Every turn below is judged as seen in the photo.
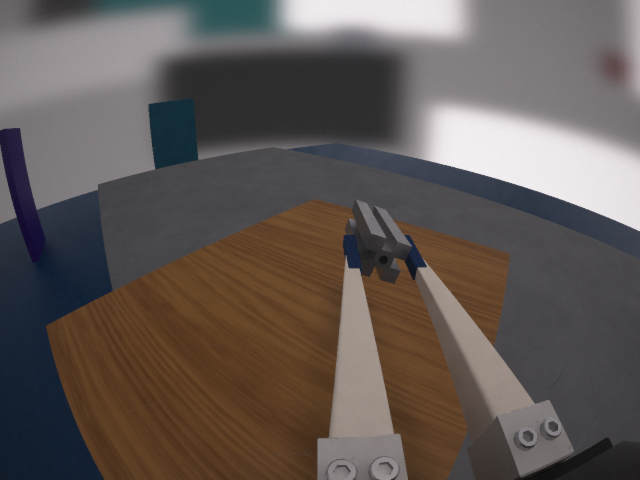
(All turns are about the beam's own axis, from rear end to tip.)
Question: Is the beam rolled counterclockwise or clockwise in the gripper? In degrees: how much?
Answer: clockwise, 18°
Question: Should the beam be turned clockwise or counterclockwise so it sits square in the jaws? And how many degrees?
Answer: counterclockwise, 18°
